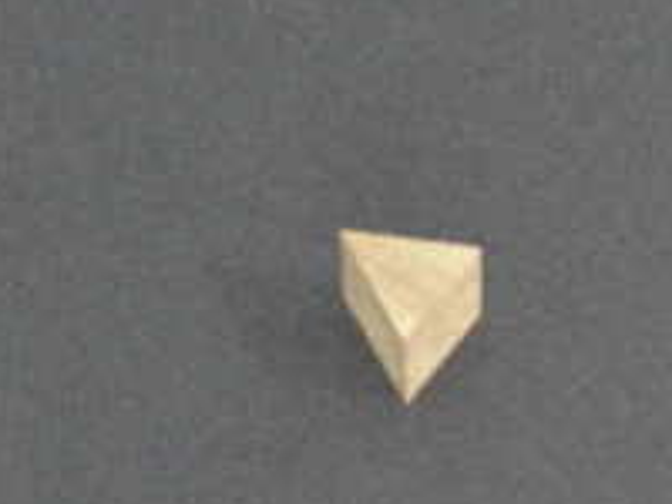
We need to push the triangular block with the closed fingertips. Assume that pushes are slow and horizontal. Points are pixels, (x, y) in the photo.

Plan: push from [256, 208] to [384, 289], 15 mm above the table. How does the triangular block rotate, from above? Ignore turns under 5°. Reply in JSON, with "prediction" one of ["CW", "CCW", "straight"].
{"prediction": "straight"}
